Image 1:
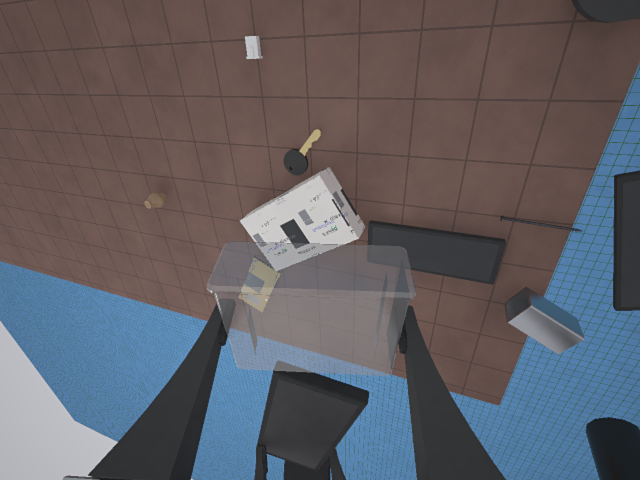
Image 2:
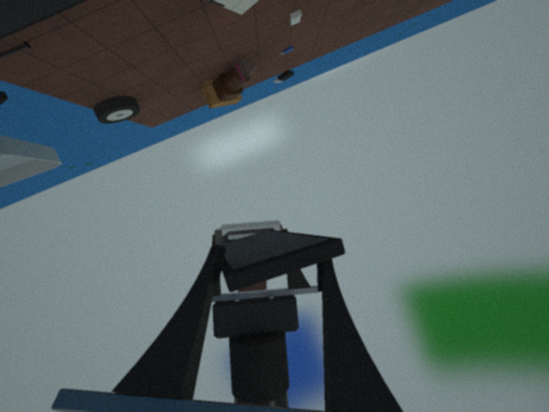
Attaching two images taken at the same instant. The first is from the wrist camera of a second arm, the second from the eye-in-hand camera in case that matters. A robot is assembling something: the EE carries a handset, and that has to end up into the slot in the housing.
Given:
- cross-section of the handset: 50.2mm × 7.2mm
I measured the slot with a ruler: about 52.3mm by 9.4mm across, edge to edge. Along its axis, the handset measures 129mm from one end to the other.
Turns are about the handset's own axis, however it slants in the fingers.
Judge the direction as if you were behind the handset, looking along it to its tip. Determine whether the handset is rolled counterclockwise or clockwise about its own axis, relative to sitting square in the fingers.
counterclockwise

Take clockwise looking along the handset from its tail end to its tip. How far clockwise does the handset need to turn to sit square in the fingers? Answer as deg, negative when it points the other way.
+18

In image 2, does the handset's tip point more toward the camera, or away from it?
away

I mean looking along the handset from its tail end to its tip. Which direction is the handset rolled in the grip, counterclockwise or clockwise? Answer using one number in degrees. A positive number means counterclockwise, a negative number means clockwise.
+18
